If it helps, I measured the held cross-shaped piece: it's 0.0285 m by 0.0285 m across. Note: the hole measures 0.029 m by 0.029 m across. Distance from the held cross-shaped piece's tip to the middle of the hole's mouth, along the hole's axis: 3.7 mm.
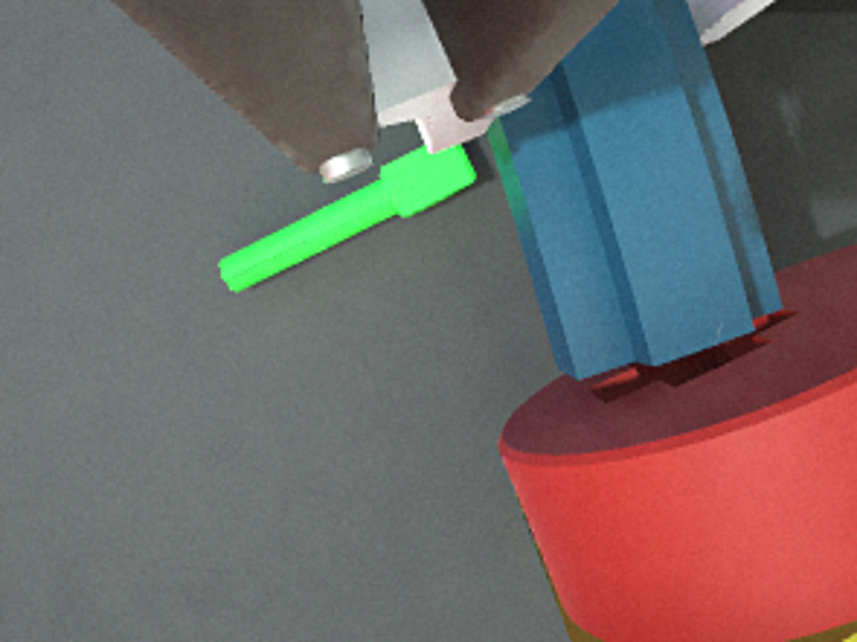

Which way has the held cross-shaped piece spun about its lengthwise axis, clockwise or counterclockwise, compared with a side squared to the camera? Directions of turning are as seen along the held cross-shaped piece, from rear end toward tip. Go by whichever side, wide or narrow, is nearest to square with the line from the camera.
Counterclockwise
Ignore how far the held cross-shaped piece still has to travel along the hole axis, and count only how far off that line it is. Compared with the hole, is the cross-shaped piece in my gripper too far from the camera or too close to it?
It's too close to the camera.
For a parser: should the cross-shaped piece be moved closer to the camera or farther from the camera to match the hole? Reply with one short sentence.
It should be moved farther from the camera.
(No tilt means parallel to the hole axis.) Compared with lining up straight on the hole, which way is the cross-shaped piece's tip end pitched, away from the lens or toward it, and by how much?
Toward the lens, 1.7°
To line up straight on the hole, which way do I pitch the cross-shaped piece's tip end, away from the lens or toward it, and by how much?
Away from the lens, 1.7°
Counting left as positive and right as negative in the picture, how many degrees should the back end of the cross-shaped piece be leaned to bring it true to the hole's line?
5.7°
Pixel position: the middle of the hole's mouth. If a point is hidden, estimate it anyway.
(691, 352)
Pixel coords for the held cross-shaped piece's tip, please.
(668, 340)
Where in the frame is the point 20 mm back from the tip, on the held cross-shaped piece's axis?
(625, 194)
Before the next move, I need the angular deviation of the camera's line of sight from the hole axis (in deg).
78.2
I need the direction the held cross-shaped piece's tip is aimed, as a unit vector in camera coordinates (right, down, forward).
[0.28, 0.96, -0.08]
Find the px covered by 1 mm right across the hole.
7.3
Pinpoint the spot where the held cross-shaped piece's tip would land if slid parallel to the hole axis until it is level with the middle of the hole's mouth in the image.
(678, 366)
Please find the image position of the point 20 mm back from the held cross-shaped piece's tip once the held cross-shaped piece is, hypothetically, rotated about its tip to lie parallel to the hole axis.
(611, 199)
